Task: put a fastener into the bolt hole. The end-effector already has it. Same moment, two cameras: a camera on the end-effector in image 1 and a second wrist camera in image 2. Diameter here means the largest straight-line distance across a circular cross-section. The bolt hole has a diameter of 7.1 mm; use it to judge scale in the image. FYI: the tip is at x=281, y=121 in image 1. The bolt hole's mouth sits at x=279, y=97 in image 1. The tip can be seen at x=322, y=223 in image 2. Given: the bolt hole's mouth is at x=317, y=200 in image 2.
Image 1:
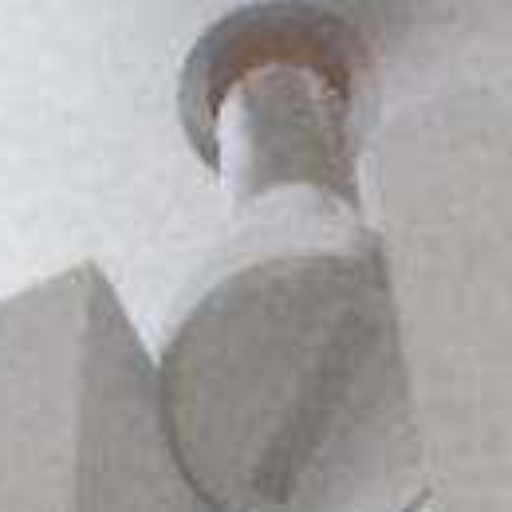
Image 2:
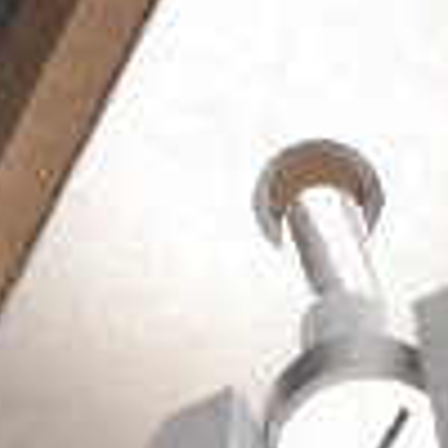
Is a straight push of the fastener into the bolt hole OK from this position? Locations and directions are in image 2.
Yes. It's lined up and straight, so guide it straight in.

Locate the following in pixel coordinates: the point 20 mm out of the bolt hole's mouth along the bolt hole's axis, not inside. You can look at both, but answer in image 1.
x=294, y=234

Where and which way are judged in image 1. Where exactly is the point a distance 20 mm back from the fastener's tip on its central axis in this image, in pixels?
x=298, y=265

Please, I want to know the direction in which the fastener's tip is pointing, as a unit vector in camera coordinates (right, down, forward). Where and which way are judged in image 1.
[0.05, -0.22, 0.97]

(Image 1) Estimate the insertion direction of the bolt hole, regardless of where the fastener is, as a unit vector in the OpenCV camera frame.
[0.05, -0.22, 0.97]

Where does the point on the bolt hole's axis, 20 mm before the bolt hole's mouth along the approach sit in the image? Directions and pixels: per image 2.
x=340, y=313

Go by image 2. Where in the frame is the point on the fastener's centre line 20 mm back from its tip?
x=345, y=344

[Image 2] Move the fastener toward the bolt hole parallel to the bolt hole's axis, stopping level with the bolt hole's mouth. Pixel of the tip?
x=318, y=201

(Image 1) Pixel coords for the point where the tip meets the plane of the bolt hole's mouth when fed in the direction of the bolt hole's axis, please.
x=279, y=96

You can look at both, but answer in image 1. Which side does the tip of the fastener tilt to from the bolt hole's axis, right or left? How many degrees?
0°

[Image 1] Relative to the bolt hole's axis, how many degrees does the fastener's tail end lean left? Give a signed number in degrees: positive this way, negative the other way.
0
